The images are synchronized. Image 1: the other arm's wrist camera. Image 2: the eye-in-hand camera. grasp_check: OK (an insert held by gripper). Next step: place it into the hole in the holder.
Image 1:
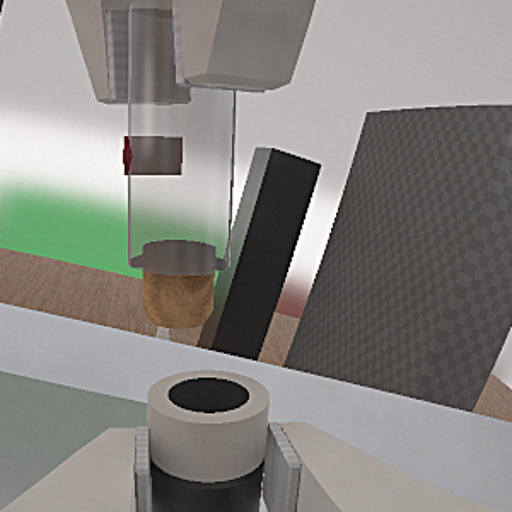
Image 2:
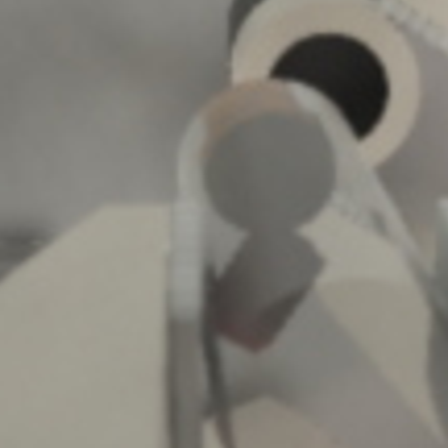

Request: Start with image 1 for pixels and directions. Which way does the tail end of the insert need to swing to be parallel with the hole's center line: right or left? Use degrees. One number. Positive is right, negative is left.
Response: -2
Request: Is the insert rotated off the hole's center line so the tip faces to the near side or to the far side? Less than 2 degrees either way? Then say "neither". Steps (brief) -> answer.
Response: If it were straight, the insert would be seen about 73° from end-on
It's seen about 70° from end-on
Its tail end leans 73 - 70 = 3° to the near side, so its tip points to the far side
So: far side
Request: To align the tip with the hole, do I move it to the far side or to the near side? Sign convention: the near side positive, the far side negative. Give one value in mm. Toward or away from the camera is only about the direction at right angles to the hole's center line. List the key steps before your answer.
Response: Image 1: tip at (177, 318), hole at (208, 394)
Image 2: tip at (256, 131), hole at (327, 92)
Let g be the gap along the axis, d the offset away from image 1's camera, and s the offset to the right in image 1
s ≈ -6.1 mm
In image 1 it looks 14.6 mm out along the axis: 0.9 g + 0.43 d + 0.01 s = 14.6
In image 2 it looks 1.5 mm out along the axis: 0.31 g - 0.79 d - 0.53 s = 1.5
Solving: g = 12.8 mm, d = 7.2 mm
So: 7.2
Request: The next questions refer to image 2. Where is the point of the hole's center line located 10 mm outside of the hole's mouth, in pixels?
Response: (336, 118)
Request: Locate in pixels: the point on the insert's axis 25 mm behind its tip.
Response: (284, 215)
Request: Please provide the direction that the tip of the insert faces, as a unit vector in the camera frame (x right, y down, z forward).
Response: [-0.08, -0.27, 0.96]
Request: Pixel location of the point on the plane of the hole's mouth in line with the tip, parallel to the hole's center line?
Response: (251, 97)
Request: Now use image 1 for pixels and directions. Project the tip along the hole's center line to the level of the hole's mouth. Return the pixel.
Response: (177, 378)
